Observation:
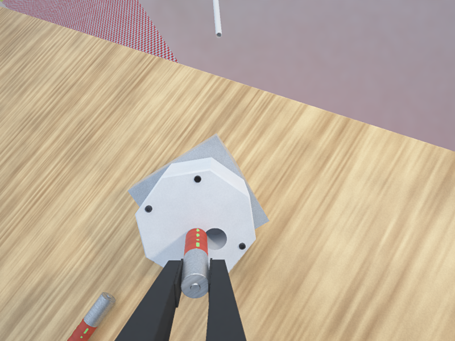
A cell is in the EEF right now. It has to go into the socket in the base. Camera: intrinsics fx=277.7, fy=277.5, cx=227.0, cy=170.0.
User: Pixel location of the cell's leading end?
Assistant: [196, 237]

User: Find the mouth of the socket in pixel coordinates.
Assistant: [215, 239]

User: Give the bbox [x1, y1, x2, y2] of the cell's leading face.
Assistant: [185, 227, 207, 247]

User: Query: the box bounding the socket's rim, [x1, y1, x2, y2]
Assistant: [203, 228, 226, 249]

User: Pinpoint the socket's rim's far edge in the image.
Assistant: [214, 249]

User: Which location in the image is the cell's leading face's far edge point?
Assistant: [195, 247]

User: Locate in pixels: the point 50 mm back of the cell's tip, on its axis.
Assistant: [195, 286]

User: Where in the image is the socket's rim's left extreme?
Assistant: [203, 238]

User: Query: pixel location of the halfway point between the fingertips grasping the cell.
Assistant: [197, 268]

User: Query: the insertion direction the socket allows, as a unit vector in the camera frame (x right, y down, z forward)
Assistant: [-0.04, -0.23, 0.97]

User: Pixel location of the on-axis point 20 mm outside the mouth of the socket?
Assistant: [214, 254]

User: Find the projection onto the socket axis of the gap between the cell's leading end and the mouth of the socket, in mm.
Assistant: 1 mm

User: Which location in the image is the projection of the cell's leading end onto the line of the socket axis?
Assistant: [215, 239]

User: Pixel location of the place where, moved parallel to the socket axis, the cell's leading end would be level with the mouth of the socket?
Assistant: [196, 237]

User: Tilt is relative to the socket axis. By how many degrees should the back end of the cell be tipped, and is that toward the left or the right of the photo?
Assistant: 4°, toward the left.

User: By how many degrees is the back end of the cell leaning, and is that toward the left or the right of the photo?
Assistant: 4°, toward the right.
